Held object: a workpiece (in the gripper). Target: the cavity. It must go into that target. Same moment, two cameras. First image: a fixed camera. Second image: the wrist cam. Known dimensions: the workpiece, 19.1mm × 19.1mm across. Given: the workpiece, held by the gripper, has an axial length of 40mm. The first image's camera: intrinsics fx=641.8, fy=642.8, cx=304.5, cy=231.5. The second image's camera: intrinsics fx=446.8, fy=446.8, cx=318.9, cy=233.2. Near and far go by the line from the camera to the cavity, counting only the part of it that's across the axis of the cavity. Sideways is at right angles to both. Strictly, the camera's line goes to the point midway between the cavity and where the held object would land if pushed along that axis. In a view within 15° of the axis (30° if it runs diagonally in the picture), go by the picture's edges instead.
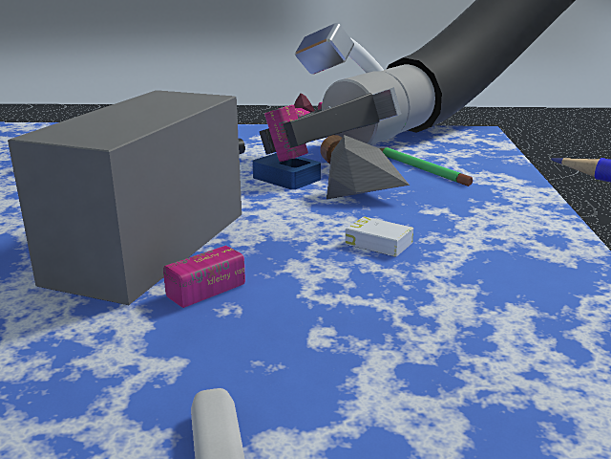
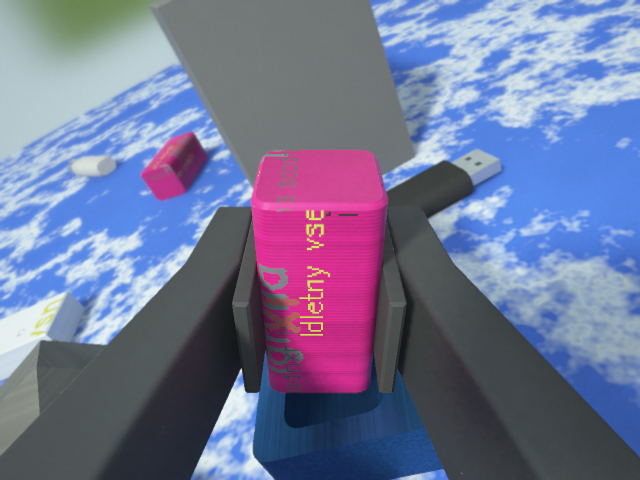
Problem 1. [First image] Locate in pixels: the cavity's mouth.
(294, 162)

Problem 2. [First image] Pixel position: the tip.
(294, 157)

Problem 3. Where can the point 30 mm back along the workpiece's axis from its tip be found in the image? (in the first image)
(282, 121)

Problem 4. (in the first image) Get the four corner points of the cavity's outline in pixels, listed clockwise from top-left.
(277, 163), (294, 157), (312, 162), (295, 168)

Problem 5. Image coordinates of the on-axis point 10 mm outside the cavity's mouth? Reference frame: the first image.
(294, 150)

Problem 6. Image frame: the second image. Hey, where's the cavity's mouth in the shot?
(331, 374)

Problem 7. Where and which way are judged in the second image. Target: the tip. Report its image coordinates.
(319, 354)

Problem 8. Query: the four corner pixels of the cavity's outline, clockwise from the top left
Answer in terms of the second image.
(288, 348), (373, 324), (385, 408), (282, 431)

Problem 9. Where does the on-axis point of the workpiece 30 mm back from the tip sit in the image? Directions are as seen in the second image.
(319, 228)

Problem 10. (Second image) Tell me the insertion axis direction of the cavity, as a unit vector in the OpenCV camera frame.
[0.37, 0.76, 0.54]

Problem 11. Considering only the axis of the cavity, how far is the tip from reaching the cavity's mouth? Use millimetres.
4.9 mm

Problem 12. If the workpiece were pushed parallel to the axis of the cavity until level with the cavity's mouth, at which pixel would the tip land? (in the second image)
(328, 368)

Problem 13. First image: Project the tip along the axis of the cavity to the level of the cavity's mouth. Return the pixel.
(294, 163)

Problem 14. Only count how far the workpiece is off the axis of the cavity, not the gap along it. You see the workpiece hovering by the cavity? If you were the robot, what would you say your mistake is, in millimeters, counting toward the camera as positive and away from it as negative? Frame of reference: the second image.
-1.8 mm

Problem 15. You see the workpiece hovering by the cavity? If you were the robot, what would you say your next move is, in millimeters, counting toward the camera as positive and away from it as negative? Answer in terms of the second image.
+1.8 mm

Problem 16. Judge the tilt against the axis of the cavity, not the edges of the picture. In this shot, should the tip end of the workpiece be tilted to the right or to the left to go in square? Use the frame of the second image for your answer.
It should be tilted to the right.
